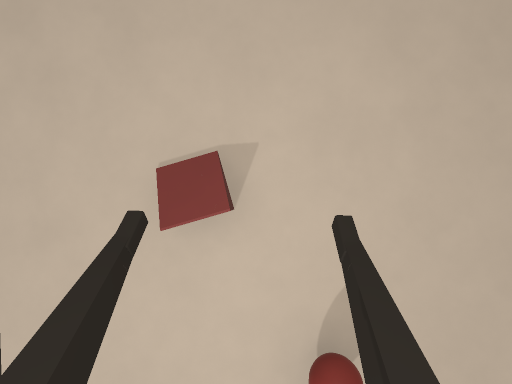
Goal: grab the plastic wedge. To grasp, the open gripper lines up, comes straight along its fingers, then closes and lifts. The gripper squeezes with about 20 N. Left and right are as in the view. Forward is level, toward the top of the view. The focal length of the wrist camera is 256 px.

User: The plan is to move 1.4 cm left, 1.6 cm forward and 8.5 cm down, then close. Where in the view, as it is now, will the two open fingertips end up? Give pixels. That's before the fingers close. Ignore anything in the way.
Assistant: (176, 189) and (286, 192)

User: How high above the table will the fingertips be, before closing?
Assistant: 2.6 cm

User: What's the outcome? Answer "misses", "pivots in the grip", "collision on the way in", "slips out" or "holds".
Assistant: slips out

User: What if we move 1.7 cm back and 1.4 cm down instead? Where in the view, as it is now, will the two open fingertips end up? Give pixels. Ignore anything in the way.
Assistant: (157, 246) and (325, 250)

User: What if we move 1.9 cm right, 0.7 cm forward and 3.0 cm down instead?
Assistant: (200, 201) and (351, 204)

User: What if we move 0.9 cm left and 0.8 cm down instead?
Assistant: (135, 215) and (310, 219)

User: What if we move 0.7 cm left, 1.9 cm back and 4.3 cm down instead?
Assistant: (164, 241) and (303, 245)

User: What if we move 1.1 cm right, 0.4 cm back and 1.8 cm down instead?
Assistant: (181, 220) and (344, 224)

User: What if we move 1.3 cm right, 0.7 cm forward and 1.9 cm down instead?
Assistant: (183, 201) and (346, 204)

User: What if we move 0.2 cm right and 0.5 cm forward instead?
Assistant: (151, 206) and (338, 210)
